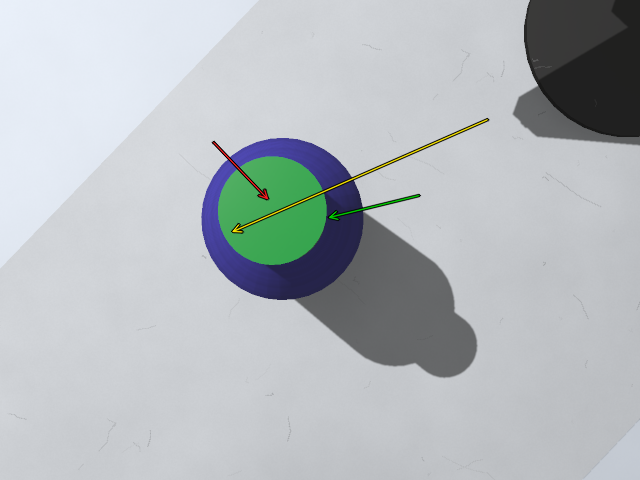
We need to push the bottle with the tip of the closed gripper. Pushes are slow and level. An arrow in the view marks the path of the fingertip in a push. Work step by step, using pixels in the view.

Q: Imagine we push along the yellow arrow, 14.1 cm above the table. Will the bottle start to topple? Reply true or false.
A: Center of mass: [288, 223]
Path: [487, 119] to [233, 231]
The push is 14.1 cm up, and the edge of the base is 2.7 cm past the center of mass.
Tipping takes table friction over about 0.2, and most tables have more.
Answer: true
